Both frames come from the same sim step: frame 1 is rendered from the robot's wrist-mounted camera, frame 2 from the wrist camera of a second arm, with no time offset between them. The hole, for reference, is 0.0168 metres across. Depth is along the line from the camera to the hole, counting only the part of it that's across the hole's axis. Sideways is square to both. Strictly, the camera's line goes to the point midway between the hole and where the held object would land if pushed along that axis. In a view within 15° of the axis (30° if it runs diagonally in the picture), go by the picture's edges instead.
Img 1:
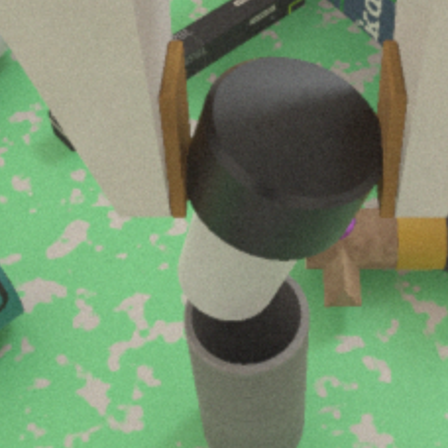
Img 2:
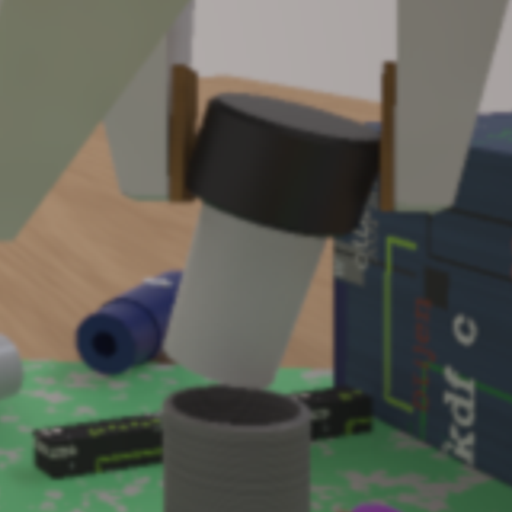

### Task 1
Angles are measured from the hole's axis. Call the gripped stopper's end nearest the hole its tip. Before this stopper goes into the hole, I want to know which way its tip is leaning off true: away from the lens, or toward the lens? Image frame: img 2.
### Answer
Away from the lens

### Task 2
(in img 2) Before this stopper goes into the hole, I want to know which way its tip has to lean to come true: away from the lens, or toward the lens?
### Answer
Toward the lens

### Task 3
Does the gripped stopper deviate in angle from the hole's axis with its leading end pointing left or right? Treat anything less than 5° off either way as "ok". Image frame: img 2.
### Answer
Left

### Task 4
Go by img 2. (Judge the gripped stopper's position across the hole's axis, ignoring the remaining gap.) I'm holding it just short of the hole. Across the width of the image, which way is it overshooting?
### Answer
To the left.

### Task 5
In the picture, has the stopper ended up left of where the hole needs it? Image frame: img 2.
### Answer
Yes

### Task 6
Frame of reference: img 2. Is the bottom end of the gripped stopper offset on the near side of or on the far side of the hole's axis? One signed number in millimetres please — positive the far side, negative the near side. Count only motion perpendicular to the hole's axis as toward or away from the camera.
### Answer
5

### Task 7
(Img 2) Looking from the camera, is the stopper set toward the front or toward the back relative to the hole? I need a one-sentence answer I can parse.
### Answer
It is set toward the back.
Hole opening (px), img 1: x=246, y=313
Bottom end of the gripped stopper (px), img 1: x=227, y=274
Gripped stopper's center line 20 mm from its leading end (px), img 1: x=261, y=202
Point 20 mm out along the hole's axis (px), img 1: x=241, y=242
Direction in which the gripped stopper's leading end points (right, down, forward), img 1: [-0.28, 0.58, 0.76]
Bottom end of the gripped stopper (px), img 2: x=218, y=362
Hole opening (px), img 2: x=235, y=405
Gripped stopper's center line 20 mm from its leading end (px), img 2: x=259, y=233
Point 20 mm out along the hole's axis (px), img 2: x=234, y=265
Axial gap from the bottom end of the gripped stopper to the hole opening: 5 mm
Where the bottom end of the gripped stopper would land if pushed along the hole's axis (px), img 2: x=218, y=393
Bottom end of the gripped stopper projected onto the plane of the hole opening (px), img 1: x=228, y=289

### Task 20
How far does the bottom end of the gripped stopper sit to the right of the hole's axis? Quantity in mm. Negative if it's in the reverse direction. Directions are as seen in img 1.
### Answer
-2
